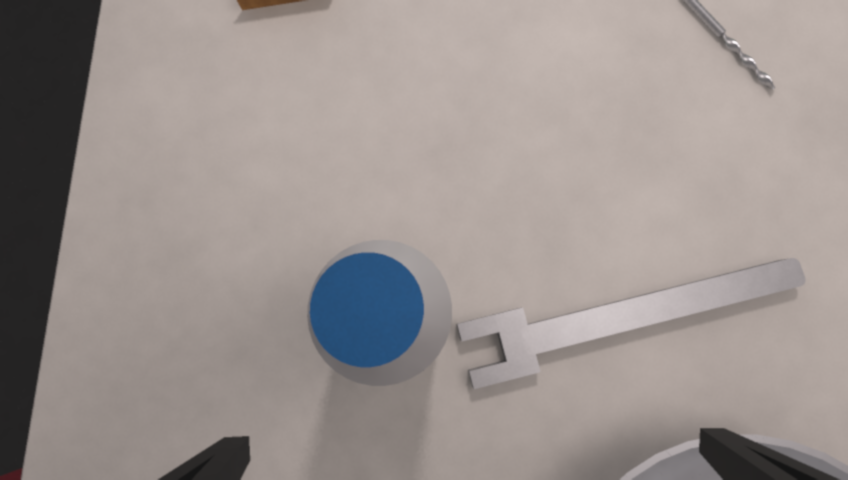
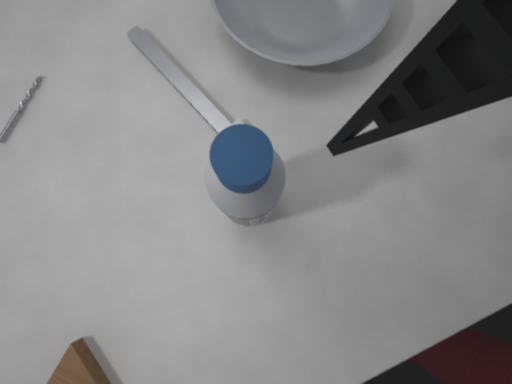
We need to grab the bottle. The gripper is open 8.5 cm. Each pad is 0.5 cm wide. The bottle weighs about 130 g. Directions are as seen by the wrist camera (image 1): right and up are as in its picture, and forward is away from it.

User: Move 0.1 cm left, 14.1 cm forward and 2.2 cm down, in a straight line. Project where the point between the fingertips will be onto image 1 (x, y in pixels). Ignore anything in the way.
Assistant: (442, 369)

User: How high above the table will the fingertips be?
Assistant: 1.5 cm

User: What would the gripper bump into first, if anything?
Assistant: The bottle
